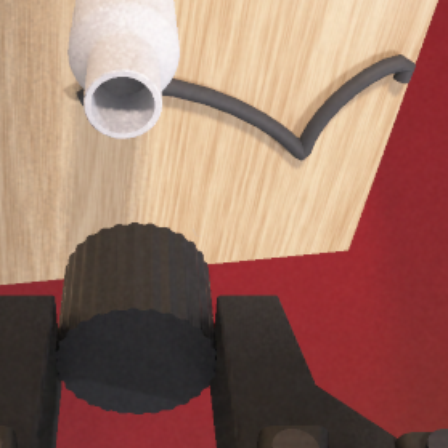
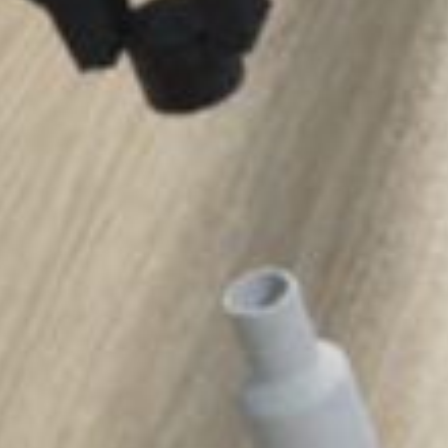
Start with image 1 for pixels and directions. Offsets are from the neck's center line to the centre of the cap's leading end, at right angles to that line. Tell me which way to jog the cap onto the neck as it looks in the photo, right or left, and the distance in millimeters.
Left, 2.6 millimeters
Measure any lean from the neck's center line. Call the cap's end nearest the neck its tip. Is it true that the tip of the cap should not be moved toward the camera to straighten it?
Yes
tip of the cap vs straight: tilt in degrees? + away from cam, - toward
-2.2°
